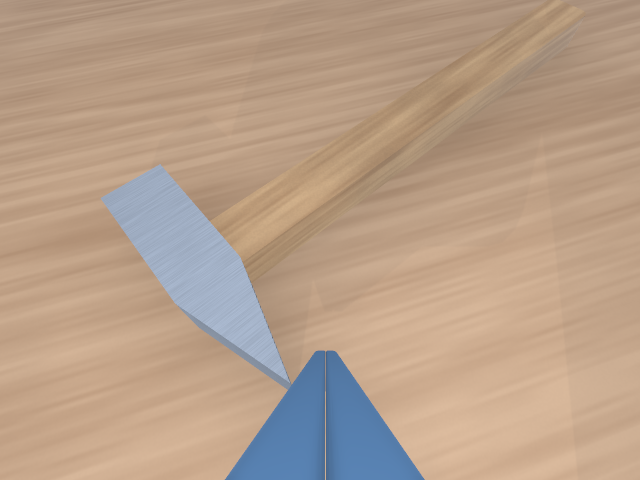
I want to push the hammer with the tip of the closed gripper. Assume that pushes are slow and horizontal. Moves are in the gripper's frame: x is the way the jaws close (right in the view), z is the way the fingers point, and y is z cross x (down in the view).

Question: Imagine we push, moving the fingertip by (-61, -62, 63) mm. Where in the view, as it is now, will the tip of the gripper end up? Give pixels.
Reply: (187, 151)

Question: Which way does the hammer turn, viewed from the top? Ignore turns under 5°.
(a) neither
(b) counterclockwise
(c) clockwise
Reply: b

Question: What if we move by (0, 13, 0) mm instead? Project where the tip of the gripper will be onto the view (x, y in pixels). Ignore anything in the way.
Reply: (325, 392)
